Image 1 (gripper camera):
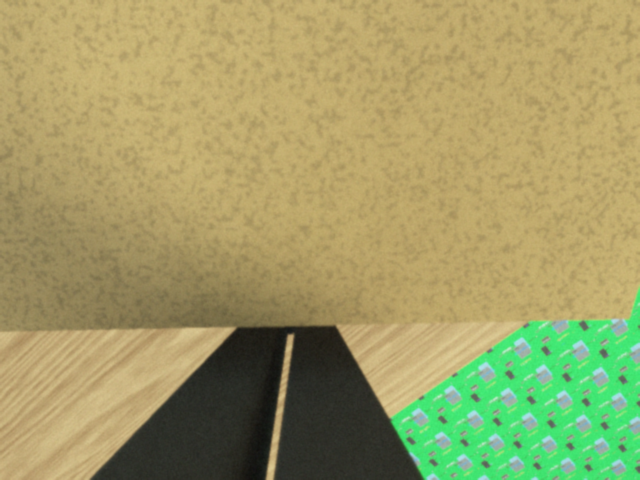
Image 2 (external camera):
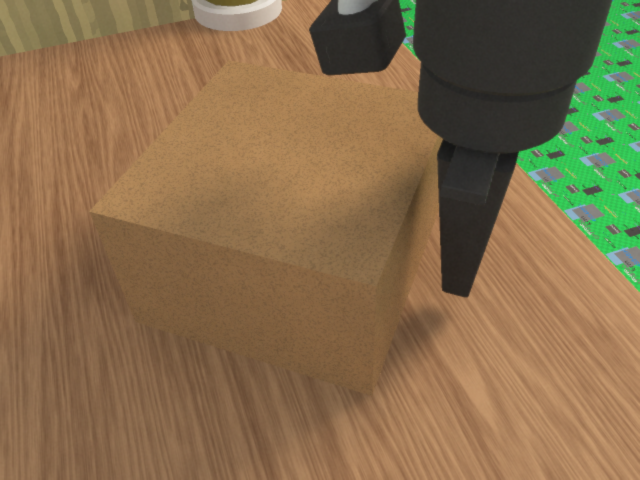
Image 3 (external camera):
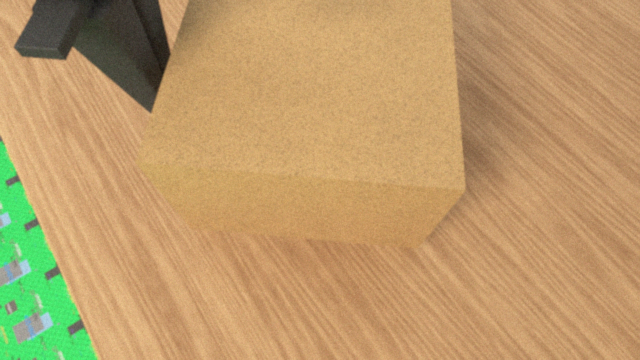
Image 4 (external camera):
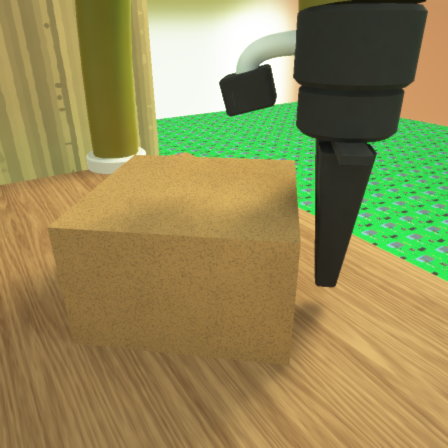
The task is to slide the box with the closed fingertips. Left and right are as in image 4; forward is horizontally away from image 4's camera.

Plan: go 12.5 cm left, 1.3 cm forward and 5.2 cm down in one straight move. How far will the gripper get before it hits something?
About 1.5 cm
